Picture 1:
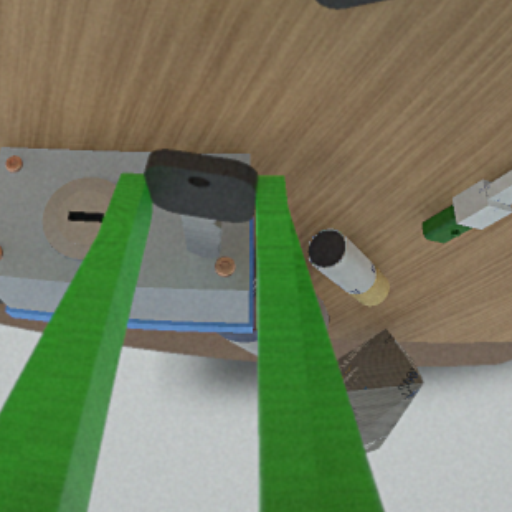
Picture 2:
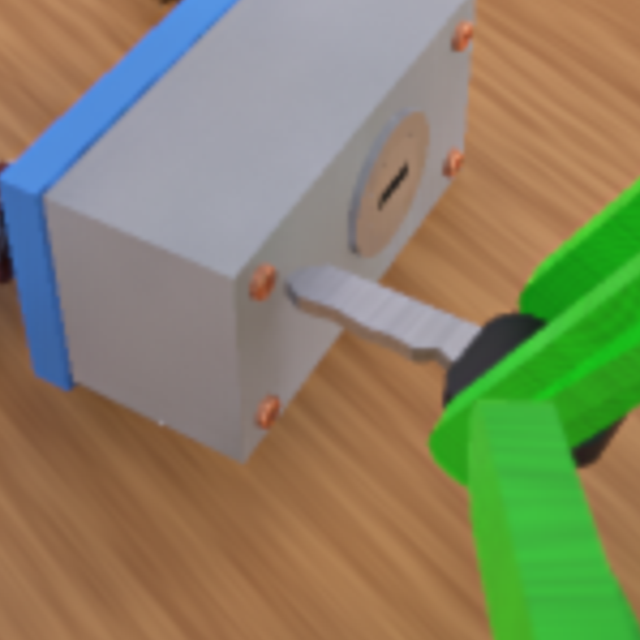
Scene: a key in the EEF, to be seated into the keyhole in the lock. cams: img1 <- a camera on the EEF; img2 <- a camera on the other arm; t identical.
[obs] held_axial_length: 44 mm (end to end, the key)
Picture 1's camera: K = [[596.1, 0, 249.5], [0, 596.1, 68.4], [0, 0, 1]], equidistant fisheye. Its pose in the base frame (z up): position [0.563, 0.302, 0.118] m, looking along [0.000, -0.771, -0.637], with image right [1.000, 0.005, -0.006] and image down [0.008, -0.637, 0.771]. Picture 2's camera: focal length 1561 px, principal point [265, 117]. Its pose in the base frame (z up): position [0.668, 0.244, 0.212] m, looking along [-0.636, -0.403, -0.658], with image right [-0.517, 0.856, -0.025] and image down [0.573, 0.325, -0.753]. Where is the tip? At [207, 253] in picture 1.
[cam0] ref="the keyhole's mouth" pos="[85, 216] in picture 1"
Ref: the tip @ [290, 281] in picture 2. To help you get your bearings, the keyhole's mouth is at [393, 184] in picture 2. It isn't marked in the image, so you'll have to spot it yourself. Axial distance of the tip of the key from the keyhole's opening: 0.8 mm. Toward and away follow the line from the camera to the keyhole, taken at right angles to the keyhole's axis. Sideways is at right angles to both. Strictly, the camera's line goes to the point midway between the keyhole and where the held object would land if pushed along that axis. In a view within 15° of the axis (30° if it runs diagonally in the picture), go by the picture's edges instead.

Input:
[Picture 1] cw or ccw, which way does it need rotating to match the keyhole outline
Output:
ccw
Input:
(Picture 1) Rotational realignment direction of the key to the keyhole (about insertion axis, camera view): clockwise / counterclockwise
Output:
counterclockwise
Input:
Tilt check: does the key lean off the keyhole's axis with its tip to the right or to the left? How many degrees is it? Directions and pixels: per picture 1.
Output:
Left, 1 degree
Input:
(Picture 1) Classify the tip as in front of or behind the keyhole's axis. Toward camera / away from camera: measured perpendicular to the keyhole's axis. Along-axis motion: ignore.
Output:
In front
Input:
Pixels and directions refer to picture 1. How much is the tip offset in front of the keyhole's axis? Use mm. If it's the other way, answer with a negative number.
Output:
20.0
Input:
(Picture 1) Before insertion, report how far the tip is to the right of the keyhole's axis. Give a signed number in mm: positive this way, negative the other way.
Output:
24.1
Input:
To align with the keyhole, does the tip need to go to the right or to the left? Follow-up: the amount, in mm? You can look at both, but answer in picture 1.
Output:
Left, 24.1 mm
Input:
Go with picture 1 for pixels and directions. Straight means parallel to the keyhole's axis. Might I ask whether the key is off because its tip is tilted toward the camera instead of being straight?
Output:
No
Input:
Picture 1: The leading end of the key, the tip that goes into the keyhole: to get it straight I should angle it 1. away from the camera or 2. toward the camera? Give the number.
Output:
2
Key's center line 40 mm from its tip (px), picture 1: [200, 174]
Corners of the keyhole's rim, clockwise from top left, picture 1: [68, 211], [104, 212], [103, 222], [67, 220]
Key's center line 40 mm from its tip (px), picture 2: [585, 406]
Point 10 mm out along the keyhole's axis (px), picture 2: [457, 209]
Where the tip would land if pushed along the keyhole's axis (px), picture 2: [285, 278]
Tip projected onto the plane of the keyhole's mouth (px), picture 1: [207, 254]
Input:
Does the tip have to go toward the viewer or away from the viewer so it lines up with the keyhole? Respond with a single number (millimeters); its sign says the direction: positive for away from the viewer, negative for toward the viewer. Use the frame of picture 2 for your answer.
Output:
26.2
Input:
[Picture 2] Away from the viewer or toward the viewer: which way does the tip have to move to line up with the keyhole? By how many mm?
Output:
Away, 26.2 mm
